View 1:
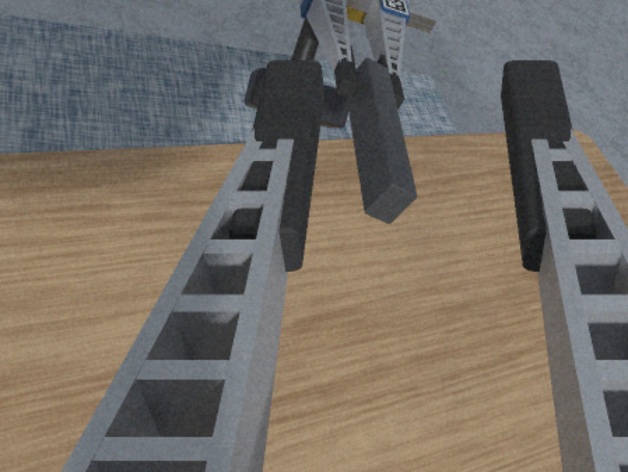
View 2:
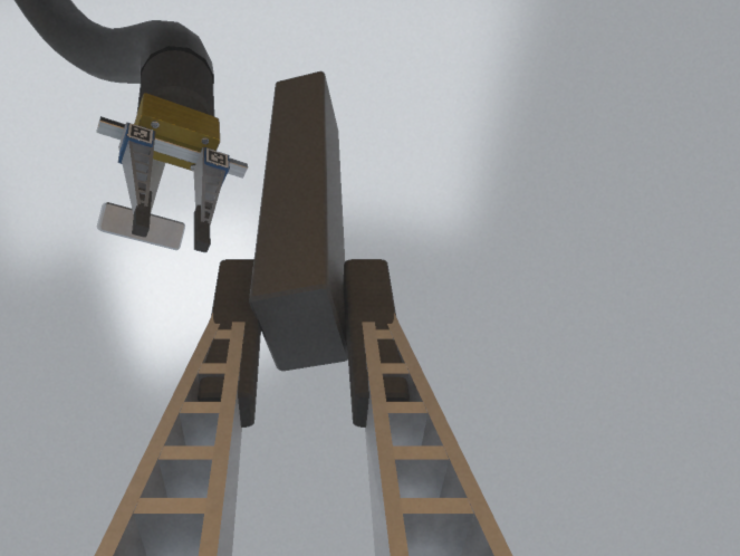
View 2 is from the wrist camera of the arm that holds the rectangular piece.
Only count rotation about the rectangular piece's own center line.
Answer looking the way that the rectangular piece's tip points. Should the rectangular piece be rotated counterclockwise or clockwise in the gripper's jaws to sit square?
Clockwise
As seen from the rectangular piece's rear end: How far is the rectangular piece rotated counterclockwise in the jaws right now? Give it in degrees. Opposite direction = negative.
14
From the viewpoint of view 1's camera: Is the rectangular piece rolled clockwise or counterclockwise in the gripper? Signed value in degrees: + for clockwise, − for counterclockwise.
14
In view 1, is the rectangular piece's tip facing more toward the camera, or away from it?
Toward
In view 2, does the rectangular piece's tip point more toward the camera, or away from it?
Away
